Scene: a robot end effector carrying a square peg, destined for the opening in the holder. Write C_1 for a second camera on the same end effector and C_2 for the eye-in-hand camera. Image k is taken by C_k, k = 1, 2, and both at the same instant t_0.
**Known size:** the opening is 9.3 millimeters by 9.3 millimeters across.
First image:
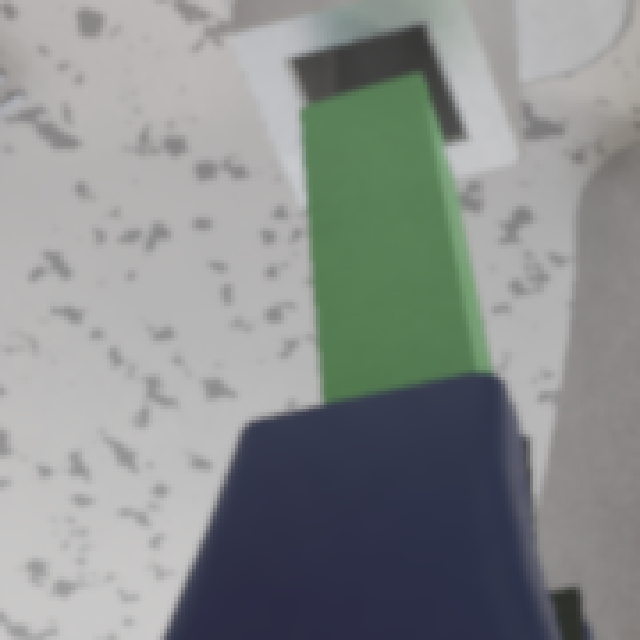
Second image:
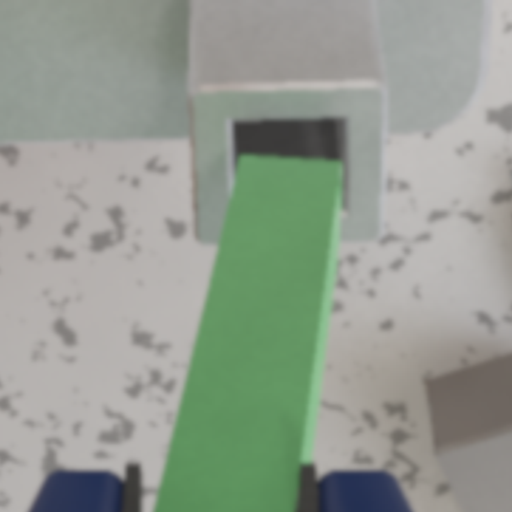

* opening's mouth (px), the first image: (378, 99)
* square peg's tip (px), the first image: (377, 143)
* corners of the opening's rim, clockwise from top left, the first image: (289, 61), (424, 26), (465, 137), (333, 170)
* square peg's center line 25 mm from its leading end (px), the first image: (407, 353)
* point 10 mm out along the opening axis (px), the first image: (375, 190)
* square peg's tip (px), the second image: (289, 203)
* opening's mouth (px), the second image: (288, 168)
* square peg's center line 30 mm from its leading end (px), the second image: (250, 417)
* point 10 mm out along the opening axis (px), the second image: (292, 240)
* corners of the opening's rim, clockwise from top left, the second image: (231, 122), (345, 120), (344, 212), (234, 215)
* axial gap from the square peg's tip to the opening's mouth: 5 mm
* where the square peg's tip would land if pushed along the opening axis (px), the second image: (287, 167)
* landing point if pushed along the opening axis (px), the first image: (378, 98)
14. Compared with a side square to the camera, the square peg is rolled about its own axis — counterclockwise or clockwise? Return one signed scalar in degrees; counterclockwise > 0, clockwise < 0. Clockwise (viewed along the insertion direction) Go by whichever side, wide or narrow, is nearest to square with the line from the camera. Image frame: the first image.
9.3
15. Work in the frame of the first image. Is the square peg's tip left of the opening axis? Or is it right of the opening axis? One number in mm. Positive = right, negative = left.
0
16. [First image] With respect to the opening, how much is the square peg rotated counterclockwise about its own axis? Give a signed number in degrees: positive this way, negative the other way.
-1.6
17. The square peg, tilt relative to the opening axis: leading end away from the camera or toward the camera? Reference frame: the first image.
away
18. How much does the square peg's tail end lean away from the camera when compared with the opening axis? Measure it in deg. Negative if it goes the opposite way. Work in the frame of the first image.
-8.7
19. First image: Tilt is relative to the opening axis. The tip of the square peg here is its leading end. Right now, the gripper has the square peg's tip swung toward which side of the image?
Left
